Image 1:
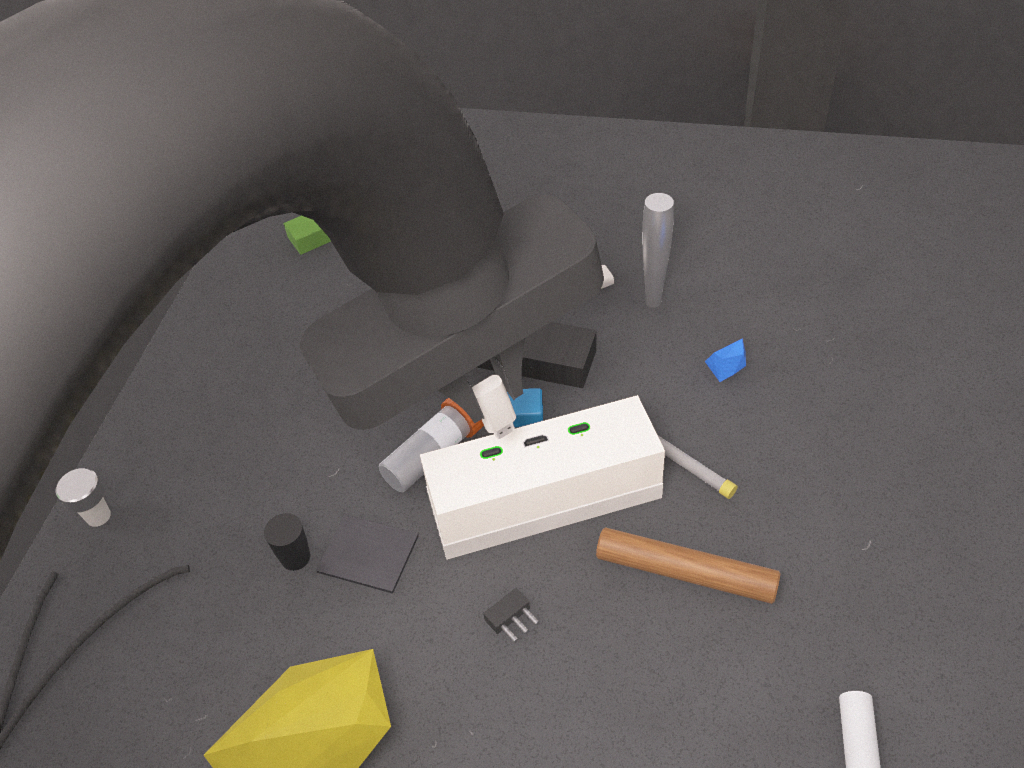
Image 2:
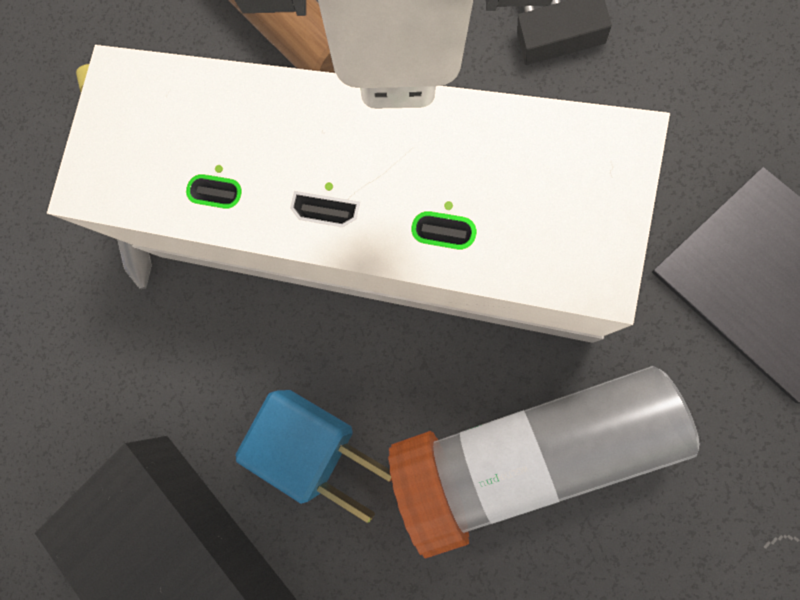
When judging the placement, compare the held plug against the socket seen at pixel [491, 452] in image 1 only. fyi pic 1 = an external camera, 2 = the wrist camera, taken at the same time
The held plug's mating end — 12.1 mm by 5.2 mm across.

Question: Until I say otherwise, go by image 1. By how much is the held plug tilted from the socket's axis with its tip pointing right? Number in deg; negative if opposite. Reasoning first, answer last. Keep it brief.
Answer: Tip at x=504, y=432
30 mm back along its center line: x=492, y=401
If it were straight, that would be at x=500, y=398
The difference has a component of 8.7 px left
At about 1.84 px/mm, that's 8.7 / 1.84 = 4.7 mm
Its top leans asin(4.7 / 30) = 9° that way, so its tip points right
Final answer: 9
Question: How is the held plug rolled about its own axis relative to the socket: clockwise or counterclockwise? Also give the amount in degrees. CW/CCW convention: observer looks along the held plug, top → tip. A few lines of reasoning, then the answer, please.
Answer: Across its tip, its midline runs from x=495, y=437 to x=513, y=426
Matched to the socket, that would run from x=494, y=435 to x=514, y=428
So it's rolled about 14° counterclockwise
Final answer: Counterclockwise, 14 degrees
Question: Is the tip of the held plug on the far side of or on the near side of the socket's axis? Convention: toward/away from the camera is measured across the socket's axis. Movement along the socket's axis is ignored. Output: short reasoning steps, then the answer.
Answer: Image 1: tip at x=504, y=432, socket at x=491, y=452
Image 2: tip at x=398, y=93, socket at x=443, y=230
Let g be the gap along the axis, d the offset away from image 1's camera, and s the offset to the right in image 1
s ≈ 9.3 mm
In image 1 it looks 10.3 mm out along the axis: 0.6 g + 0.8 d - 0.01 s = 10.3
In image 2 it looks 23.3 mm out along the axis: 0.27 g - 0.73 d + 0.62 s = 23.3
Solving: g = 33.0 mm, d = -11.8 mm
Final answer: Near side
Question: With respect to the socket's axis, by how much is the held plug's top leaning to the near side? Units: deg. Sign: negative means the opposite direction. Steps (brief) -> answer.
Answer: If it were straight, the held plug would be seen about 38° from end-on
It's seen about 36° from end-on
Its top leans 38 - 36 = 2° to the near side, so its tip points to the far side
Final answer: 2
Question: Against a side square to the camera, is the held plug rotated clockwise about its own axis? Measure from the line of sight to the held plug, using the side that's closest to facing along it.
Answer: No
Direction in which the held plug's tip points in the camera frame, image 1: [0.22, 0.59, 0.78]
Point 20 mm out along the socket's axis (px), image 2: x=433, y=201
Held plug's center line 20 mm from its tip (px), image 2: x=396, y=18
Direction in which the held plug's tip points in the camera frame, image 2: [0.01, 0.11, 0.99]
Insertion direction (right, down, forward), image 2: [0.17, 0.14, 0.98]
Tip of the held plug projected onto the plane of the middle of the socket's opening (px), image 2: x=423, y=168
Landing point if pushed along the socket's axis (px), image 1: x=508, y=466
